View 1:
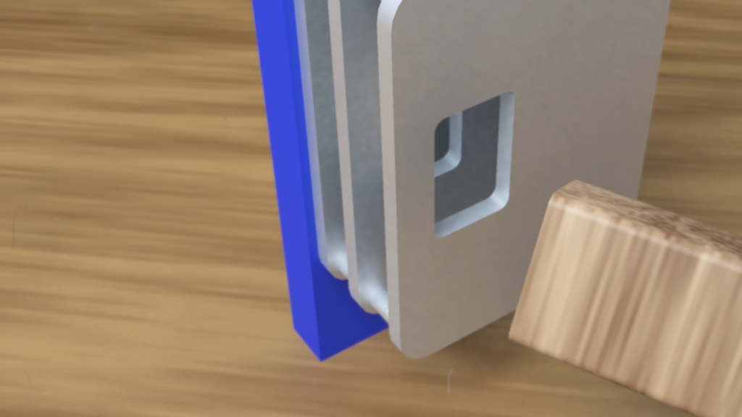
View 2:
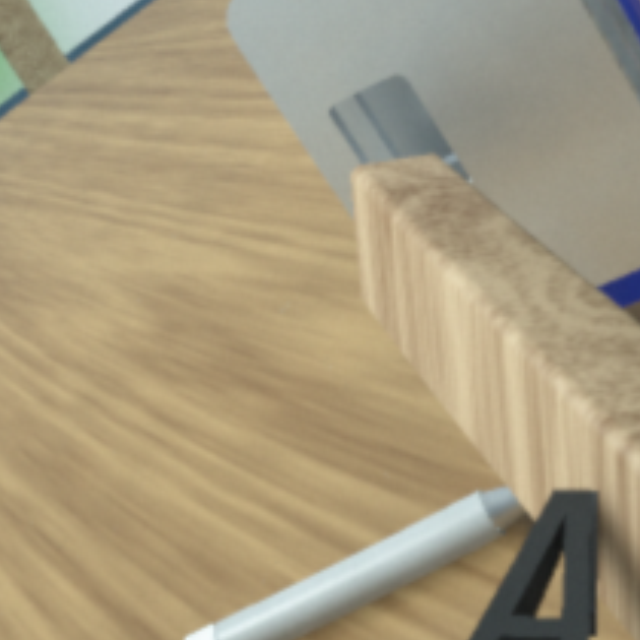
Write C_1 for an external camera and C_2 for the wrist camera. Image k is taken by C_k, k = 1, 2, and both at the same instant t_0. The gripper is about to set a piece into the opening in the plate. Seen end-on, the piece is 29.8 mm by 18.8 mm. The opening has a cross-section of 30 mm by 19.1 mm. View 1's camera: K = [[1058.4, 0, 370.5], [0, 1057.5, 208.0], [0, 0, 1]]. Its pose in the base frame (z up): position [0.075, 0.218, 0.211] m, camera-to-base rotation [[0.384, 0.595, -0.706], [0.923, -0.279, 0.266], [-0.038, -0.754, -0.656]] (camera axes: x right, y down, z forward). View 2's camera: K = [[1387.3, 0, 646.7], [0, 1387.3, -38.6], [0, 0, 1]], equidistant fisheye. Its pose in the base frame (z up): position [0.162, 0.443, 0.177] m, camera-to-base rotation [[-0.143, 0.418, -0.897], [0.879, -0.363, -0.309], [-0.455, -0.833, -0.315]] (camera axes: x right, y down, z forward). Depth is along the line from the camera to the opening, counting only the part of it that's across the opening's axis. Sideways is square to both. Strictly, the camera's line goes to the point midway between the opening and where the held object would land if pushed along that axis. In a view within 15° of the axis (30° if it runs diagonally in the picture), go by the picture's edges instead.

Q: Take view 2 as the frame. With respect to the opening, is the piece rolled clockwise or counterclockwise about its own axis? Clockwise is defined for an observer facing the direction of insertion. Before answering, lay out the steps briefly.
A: Across its tip, its midline runs from (356, 238) to (446, 223)
Matched to the opening, that would run from (363, 258) to (439, 203)
So it's rolled about 28° clockwise
Final answer: Clockwise
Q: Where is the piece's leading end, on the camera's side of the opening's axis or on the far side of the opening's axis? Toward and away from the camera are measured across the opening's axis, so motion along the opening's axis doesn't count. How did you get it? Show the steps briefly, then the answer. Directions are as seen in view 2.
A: View 2: tip at (401, 231), opening at (400, 147)
View 1: tip at (543, 258), opening at (473, 166)
Let g be the gap along the axis, d the offset away from view 2's camera, and s the offset to the right in view 2
s ≈ 5.0 mm
In view 2 it looks 15.7 mm out along the axis: 0.49 g + 0.87 d - 0.02 s = 15.7
In view 1 it looks 21.2 mm out along the axis: 0.79 g + 0.07 d + 0.61 s = 21.2
Solving: g = 22.5 mm, d = 5.5 mm
Final answer: Far side
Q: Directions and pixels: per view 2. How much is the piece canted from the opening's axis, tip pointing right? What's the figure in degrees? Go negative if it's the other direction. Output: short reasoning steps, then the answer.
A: Tip at (401, 231)
50 mm back along its center line: (492, 326)
If it were straight, that would be at (360, 385)
The difference has a component of 110.1 px right
At about 6.03 px/mm, that's 110.1 / 6.03 = 18.3 mm
Its back end leans asin(18.3 / 50) = 21° that way, so its tip points left
Final answer: -21
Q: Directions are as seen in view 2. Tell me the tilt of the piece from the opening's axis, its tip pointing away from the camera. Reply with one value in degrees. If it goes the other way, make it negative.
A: 19
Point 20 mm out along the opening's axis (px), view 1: (538, 221)
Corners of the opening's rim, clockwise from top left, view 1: (434, 122), (515, 88), (508, 205), (434, 241)
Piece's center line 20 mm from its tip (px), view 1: (645, 297)
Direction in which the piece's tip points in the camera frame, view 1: [-0.87, -0.33, 0.36]
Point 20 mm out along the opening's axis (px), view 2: (385, 194)
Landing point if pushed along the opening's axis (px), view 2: (416, 175)
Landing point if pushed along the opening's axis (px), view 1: (471, 196)
